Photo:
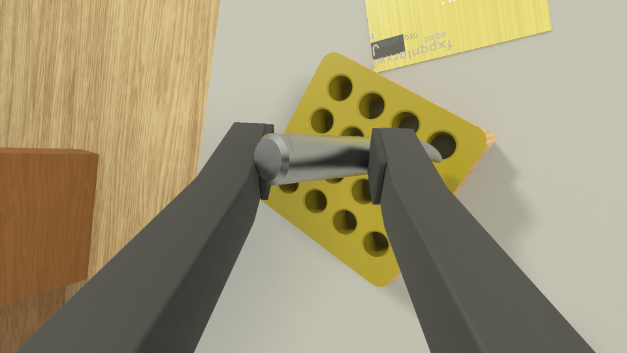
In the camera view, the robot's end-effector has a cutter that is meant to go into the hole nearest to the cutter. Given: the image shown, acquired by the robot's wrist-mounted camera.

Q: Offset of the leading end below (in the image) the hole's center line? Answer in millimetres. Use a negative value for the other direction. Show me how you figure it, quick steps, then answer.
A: Leading end at [430, 153], hole at [441, 145]
Gap along the axis ≈ 17.1 mm
Pushed straight in, it lands at [433, 153]
Its miss has a component of 7.9 px toward the bottom of the picture
Scale that way ≈ 2.43 px/mm
Offset = 7.9 / 2.43 = 3.3 mm
Answer: 3.3
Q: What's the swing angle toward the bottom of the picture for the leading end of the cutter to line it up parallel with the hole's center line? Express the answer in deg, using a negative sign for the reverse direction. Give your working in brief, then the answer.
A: Leading end at [430, 153]
50 mm back along its center line: [351, 156]
If it were straight, that would be at [414, 150]
The difference has a component of 5.1 px toward the bottom of the picture
At about 4.07 px/mm, that's 5.1 / 4.07 = 1.3 mm
Its rear end leans asin(1.3 / 50) = 1° that way, so its leading end points toward the top of the picture
Answer: 1
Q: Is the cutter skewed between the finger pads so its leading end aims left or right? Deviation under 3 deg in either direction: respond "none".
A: right
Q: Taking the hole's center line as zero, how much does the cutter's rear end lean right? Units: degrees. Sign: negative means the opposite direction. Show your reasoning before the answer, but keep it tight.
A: Leading end at [430, 153]
50 mm back along its center line: [351, 156]
If it were straight, that would be at [414, 150]
The difference has a component of 65.4 px left
At about 4.05 px/mm, that's 65.4 / 4.05 = 16.1 mm
Its rear end leans asin(16.1 / 50) = 19° that way, so its leading end points right
Answer: -19
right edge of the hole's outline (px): [456, 145]
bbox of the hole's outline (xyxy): [426, 131, 456, 159]
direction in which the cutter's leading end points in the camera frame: [0.67, -0.07, 0.74]
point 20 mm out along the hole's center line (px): [438, 143]
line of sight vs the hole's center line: 3 deg
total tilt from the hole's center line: 19 deg
